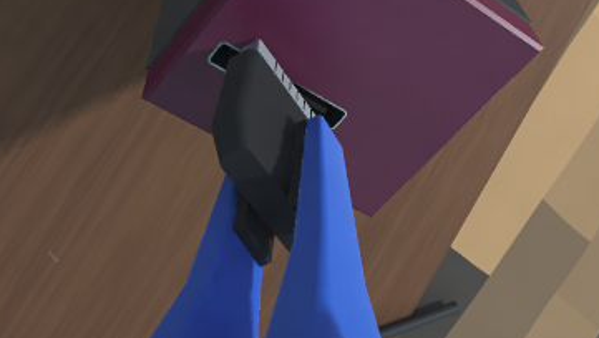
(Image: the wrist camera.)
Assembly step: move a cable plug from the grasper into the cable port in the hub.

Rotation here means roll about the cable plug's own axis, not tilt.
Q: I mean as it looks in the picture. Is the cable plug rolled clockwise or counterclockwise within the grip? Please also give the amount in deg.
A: counterclockwise, 4°
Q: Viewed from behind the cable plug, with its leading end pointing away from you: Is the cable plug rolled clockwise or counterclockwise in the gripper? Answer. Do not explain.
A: counterclockwise
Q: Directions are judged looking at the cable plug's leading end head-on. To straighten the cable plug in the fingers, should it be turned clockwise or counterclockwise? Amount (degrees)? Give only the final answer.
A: counterclockwise, 4°
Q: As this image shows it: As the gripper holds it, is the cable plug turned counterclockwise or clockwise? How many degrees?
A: counterclockwise, 4°
